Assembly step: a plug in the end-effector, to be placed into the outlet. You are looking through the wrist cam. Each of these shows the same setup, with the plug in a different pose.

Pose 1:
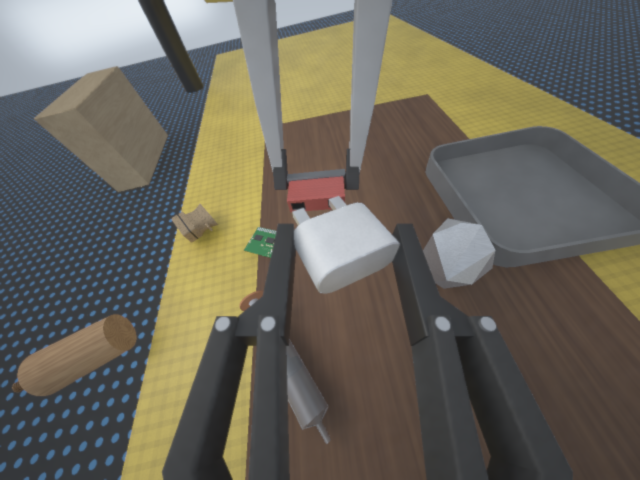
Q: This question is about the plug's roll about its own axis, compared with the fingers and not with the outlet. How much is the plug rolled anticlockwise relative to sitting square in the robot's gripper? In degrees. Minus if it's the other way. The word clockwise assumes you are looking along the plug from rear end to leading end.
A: 1
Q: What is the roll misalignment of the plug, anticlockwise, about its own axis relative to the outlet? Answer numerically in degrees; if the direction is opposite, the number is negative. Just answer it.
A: -6
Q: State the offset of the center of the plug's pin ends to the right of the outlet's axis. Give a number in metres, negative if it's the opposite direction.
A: 0.000
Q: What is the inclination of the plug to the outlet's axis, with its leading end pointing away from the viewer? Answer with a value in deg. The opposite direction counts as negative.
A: 3
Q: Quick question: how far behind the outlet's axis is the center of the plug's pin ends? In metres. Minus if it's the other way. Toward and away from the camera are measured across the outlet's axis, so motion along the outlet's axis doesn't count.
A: -0.005
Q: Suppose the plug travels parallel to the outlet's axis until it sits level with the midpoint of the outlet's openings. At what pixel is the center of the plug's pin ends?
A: [316, 197]

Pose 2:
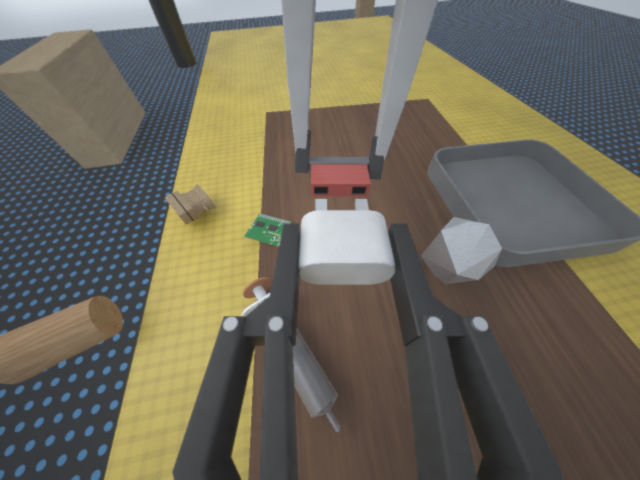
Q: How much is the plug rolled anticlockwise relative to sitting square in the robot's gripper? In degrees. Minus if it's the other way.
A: 0
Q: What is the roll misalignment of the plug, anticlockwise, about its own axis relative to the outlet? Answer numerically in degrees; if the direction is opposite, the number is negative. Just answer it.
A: 0
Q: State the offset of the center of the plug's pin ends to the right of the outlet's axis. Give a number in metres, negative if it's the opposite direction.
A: 0.000
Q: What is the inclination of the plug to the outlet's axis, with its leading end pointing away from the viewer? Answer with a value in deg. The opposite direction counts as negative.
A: 0
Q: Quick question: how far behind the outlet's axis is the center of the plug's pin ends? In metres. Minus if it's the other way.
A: 0.000
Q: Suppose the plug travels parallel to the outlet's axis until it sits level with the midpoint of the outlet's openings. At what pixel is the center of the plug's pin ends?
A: [340, 190]

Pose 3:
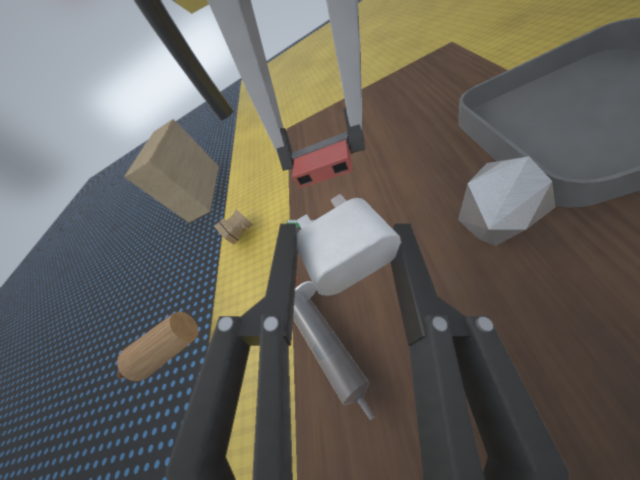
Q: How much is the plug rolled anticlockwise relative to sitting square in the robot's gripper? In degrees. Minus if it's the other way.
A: 22
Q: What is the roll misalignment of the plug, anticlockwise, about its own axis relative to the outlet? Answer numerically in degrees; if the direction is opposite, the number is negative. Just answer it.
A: -2
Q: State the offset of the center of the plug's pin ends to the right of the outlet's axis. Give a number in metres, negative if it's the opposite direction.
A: -0.001
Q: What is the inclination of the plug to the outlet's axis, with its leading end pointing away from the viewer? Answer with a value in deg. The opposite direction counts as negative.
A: 9
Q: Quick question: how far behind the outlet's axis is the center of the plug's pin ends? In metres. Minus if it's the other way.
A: 0.010
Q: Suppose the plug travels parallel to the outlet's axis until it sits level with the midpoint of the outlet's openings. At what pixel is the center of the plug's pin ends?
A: [319, 188]

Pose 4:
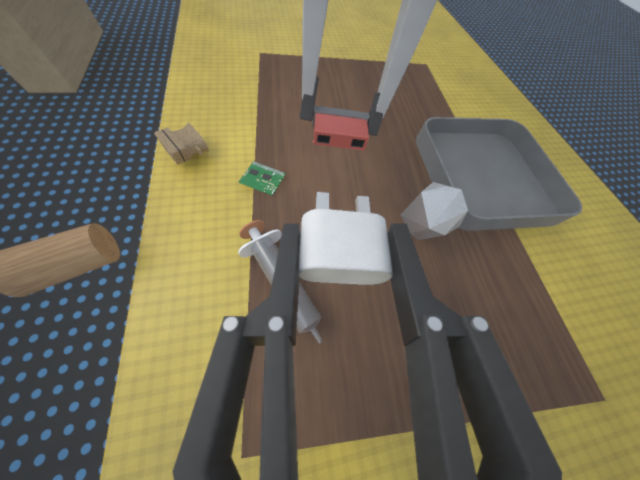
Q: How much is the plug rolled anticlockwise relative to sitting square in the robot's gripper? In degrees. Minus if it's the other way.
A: -7
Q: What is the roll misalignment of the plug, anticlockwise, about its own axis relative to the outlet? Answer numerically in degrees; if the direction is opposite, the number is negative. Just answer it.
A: 0
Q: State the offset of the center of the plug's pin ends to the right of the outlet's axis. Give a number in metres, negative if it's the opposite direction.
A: 0.000
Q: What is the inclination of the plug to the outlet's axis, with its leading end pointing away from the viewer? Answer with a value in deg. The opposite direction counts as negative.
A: 0
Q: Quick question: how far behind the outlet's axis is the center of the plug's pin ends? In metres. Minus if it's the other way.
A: 0.000
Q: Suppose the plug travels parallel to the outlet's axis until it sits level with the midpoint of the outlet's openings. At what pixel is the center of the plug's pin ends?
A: [340, 141]

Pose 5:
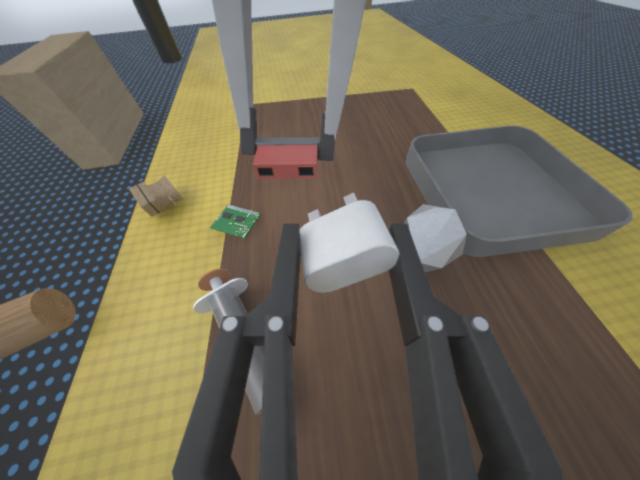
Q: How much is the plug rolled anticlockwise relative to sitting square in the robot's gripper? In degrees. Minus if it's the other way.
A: 24
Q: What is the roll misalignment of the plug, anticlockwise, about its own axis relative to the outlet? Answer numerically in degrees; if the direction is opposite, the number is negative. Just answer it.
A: 23
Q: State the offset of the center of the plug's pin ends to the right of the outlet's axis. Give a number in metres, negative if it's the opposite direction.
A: 0.026
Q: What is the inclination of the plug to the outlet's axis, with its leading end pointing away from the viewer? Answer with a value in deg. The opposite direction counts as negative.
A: 7
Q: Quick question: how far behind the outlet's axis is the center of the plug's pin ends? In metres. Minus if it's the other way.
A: 0.013
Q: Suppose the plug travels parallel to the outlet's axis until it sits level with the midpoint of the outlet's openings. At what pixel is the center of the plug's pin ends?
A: [330, 192]

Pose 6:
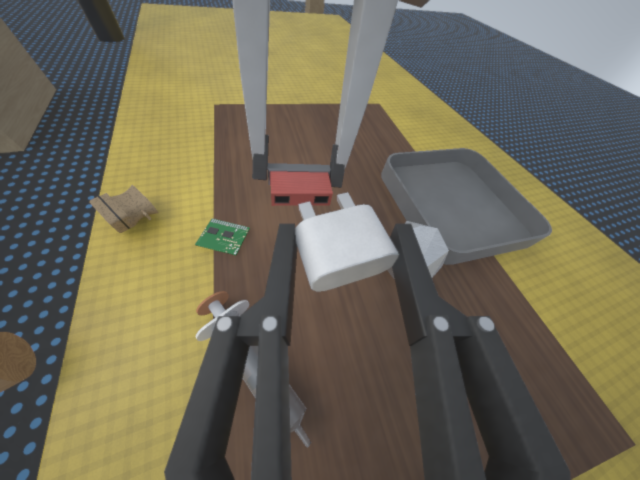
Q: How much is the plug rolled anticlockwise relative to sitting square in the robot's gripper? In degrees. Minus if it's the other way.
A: -1
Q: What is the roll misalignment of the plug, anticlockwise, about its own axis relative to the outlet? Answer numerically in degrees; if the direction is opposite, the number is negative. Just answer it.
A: 8
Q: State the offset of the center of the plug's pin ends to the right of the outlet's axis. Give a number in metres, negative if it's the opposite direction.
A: 0.012
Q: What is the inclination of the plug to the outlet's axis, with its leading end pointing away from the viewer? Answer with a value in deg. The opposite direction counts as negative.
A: -3
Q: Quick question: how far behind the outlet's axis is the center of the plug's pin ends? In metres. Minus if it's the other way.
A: 0.000
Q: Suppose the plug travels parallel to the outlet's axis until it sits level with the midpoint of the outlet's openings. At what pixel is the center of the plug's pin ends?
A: [322, 195]
